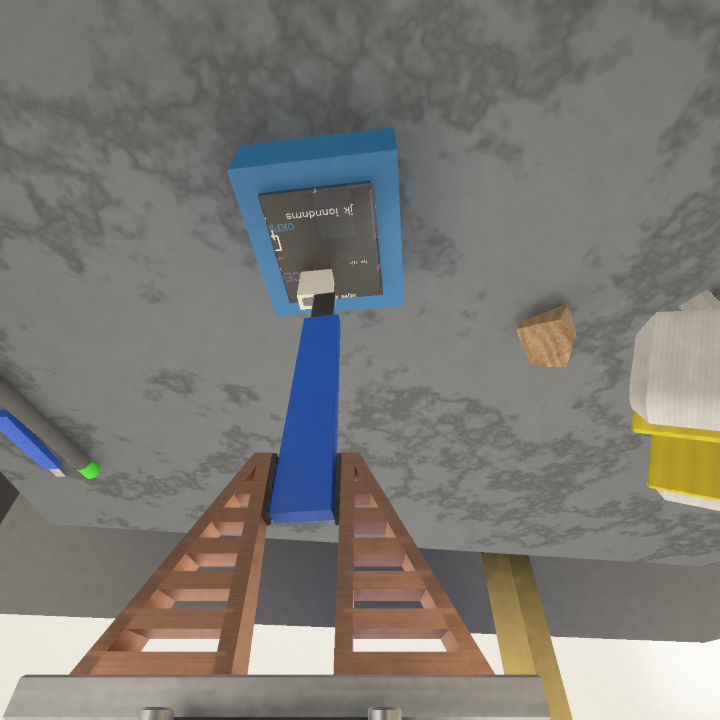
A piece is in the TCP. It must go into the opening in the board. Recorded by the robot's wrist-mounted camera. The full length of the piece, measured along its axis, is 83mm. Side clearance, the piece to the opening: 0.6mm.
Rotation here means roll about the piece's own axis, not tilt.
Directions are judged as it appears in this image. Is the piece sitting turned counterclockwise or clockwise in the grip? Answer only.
Counterclockwise
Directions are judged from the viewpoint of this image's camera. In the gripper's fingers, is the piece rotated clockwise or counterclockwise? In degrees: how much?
Counterclockwise, 8.7°
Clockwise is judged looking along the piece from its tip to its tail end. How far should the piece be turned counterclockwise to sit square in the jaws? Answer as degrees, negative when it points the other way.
8.7
